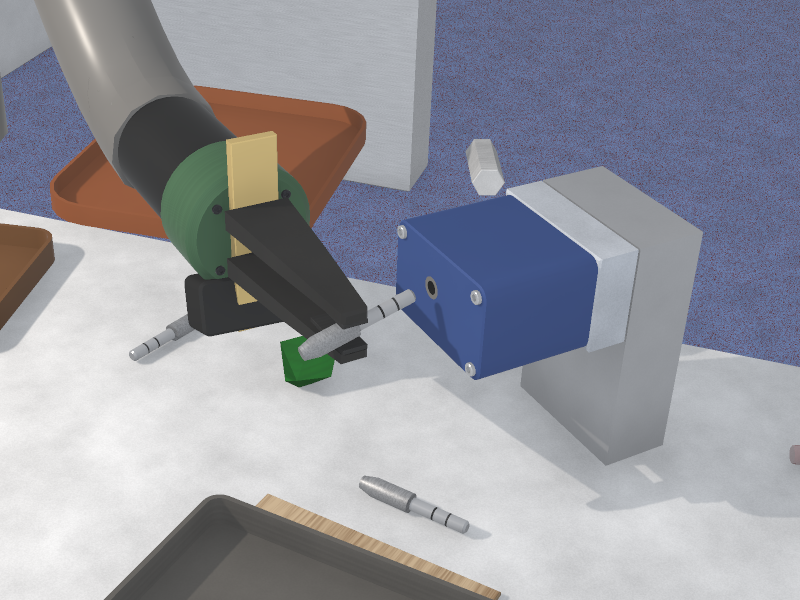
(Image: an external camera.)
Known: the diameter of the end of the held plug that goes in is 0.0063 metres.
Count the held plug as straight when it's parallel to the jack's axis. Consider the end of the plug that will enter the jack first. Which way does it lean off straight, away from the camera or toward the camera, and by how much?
Toward the camera, 10°

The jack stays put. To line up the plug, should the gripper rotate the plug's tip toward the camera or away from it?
Rotate the tip 10° away from the camera.

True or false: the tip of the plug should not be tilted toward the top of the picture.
True

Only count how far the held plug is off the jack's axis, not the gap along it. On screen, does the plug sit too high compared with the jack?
No
